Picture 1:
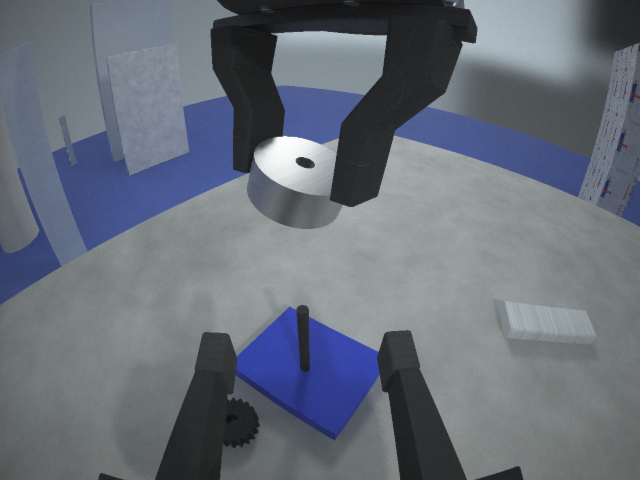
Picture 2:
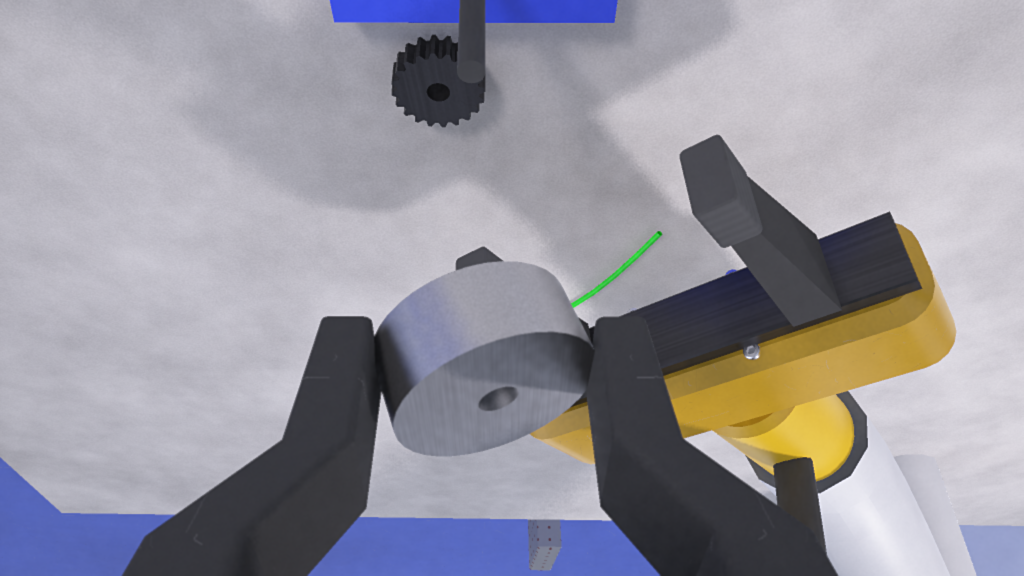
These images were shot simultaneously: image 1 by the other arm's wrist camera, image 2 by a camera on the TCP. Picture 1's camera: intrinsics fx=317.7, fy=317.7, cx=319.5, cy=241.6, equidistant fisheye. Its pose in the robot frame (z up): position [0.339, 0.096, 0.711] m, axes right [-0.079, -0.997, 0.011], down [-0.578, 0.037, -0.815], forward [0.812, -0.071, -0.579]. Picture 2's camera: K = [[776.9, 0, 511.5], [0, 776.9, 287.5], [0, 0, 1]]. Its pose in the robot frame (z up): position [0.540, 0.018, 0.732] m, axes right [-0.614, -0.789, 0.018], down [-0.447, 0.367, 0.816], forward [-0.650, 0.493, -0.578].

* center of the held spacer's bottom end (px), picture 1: (294, 195)
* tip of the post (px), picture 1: (302, 309)
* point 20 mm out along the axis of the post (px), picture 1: (301, 281)
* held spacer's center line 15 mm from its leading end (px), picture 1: (304, 163)
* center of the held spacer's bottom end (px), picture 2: (470, 329)
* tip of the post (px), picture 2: (471, 72)
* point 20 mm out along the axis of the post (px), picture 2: (470, 133)
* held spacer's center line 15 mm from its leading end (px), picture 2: (497, 397)
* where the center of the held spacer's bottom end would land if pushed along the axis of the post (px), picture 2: (474, 84)
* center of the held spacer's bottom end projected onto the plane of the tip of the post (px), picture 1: (299, 314)
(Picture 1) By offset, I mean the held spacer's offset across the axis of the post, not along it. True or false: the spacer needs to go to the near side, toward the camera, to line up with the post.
False
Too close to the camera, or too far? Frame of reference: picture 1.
Too close.
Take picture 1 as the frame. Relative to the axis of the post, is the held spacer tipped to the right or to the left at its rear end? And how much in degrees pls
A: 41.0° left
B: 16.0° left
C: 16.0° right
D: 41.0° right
C
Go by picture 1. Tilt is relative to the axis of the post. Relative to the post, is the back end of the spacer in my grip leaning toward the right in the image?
Yes
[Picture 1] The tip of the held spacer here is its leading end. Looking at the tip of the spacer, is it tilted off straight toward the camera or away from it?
Away
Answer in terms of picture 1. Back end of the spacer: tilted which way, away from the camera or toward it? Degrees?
Toward the camera, 10.8°
